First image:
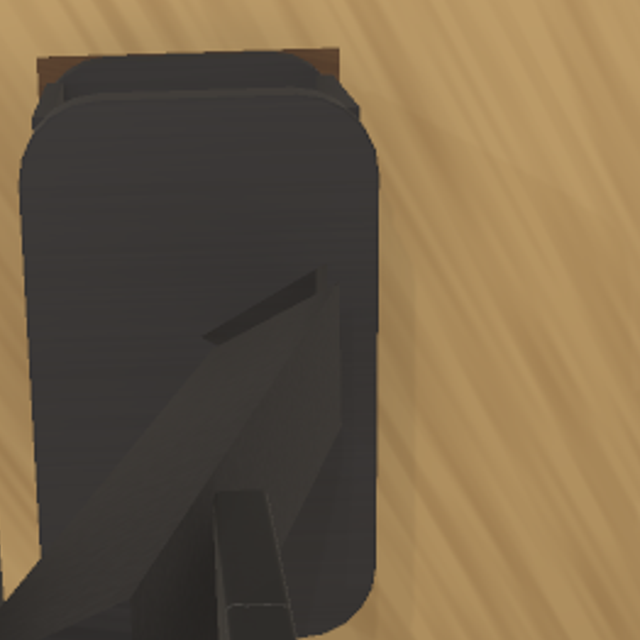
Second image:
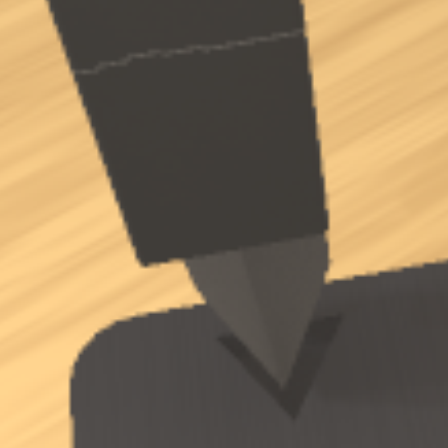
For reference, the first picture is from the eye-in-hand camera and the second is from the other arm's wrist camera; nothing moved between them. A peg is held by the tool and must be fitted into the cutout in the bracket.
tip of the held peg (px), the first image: x=297, y=352
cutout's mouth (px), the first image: x=284, y=334
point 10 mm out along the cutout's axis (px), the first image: x=290, y=354
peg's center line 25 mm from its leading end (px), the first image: x=258, y=412
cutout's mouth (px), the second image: x=284, y=356
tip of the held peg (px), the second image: x=270, y=314
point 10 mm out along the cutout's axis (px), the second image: x=277, y=322
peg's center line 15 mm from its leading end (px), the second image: x=261, y=282
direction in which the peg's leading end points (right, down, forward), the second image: [0.06, 0.22, 0.97]
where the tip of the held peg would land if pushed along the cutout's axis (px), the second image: x=279, y=353
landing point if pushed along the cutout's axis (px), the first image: x=289, y=328
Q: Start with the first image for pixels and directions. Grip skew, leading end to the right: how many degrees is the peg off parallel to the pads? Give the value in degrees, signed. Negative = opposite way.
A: +18
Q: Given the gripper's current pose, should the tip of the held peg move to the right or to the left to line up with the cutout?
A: left
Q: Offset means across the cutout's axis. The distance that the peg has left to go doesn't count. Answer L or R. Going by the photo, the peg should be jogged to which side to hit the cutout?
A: L
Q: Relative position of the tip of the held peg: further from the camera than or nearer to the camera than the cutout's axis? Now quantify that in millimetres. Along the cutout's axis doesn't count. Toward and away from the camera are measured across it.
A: 0.6 mm nearer
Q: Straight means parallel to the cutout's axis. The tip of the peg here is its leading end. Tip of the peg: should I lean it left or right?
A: Left.
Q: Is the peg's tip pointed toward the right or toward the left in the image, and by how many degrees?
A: Toward the right, 17°
